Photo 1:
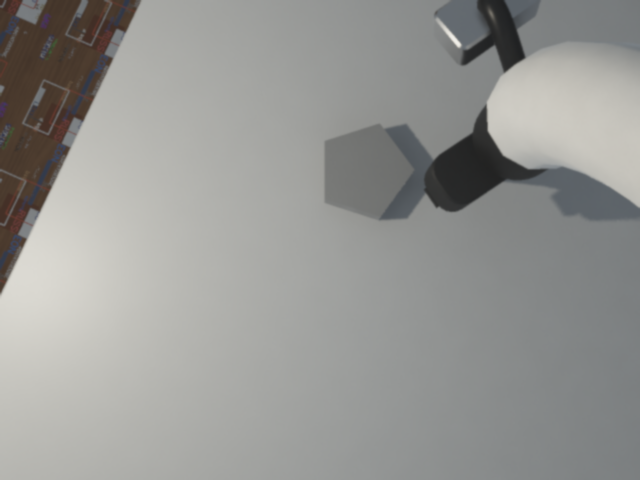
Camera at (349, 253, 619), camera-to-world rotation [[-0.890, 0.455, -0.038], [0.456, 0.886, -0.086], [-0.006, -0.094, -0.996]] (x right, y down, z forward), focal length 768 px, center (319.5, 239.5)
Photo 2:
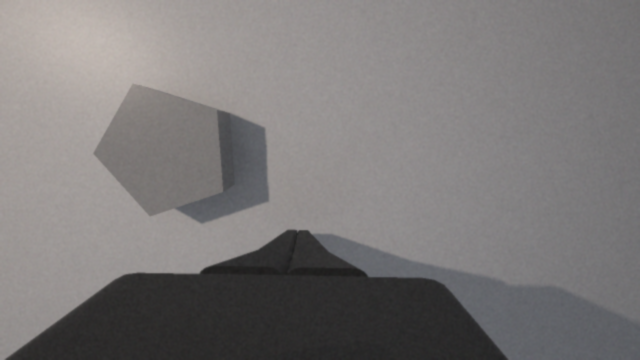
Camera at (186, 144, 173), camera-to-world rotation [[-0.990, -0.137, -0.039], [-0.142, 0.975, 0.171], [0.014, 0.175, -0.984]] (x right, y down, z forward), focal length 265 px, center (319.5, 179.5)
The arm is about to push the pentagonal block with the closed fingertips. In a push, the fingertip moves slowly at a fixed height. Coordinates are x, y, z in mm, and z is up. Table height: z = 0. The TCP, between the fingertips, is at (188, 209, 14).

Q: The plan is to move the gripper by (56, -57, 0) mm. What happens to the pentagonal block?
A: It slides, and turns counterclockwise by about 20° (seen from above).

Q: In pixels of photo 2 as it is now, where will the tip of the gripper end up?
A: (216, 132)

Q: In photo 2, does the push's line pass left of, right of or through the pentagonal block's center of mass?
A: Right of it
